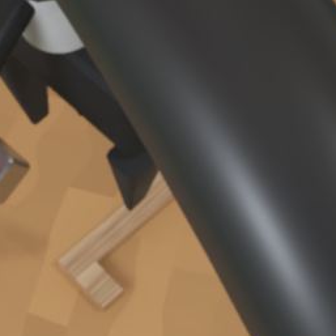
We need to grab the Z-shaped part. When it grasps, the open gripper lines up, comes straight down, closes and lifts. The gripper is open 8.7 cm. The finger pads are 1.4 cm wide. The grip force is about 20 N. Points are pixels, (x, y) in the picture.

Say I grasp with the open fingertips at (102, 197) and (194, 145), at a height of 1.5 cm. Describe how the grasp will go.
The fingers miss it, and close on air.
